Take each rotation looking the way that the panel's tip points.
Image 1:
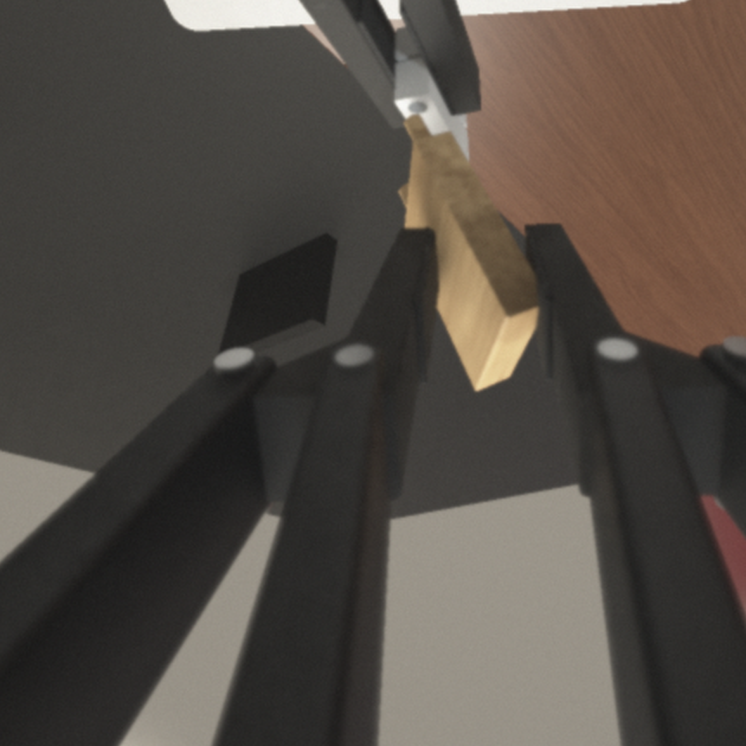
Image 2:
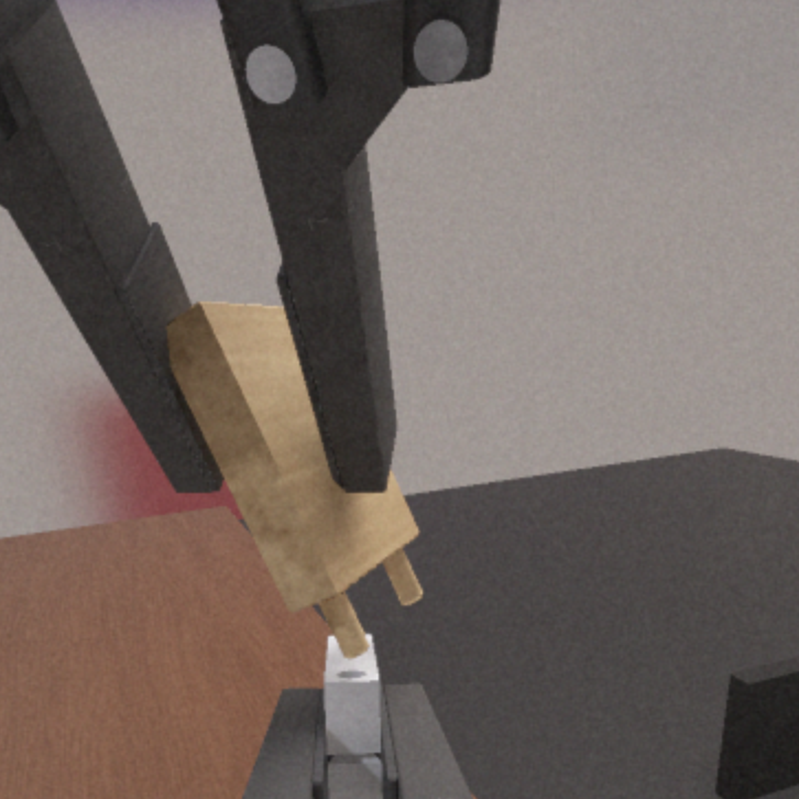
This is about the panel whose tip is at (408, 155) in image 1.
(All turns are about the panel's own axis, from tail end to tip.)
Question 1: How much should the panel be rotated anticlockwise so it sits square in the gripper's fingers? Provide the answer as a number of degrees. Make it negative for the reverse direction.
11
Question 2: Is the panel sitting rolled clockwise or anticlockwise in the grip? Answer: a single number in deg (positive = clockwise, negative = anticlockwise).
11
